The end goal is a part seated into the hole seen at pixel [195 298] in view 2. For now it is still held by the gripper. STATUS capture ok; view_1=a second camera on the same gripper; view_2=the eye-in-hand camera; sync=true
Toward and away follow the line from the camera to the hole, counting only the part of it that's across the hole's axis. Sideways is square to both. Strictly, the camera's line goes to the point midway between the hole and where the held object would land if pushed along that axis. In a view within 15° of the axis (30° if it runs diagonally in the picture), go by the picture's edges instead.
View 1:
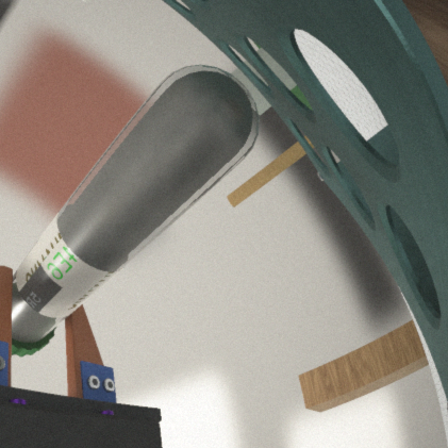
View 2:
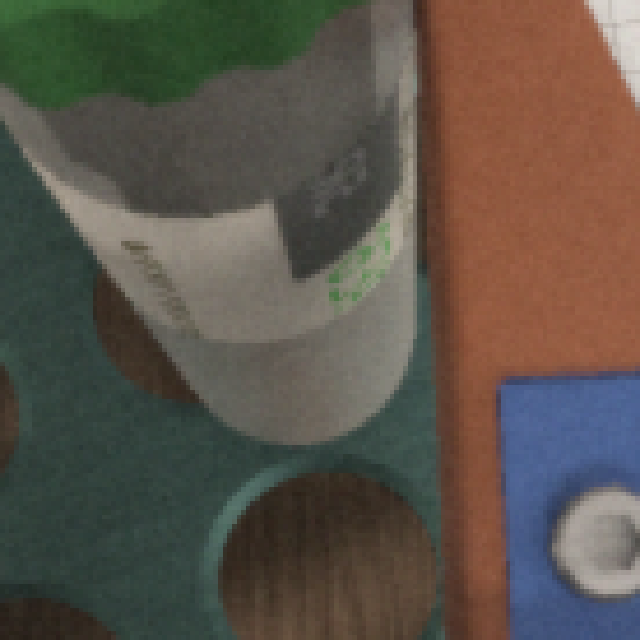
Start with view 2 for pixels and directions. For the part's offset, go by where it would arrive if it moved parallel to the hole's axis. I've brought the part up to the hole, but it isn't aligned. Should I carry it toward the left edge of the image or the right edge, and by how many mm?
The left edge, 13.4 mm
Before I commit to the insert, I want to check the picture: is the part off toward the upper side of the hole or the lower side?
It's off toward the lower side in the picture.
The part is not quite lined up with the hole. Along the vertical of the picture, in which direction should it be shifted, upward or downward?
Upward
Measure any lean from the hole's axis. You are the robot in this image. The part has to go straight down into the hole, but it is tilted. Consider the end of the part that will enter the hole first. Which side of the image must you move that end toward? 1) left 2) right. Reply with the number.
1
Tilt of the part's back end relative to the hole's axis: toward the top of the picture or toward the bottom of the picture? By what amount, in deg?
0 deg
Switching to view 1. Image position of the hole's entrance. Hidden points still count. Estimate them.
(276, 76)
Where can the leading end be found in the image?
(239, 81)
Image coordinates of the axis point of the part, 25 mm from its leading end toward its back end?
(173, 151)
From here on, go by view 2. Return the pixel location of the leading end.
(303, 353)
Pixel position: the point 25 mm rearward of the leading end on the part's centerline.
(286, 300)
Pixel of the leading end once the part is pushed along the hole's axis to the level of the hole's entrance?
(302, 372)
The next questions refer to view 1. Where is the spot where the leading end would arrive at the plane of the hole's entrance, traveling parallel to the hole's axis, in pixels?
(271, 54)
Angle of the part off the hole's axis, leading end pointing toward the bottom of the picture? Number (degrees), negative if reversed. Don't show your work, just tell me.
-4
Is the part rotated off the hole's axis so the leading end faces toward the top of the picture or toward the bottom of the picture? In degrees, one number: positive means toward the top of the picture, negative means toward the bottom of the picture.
4
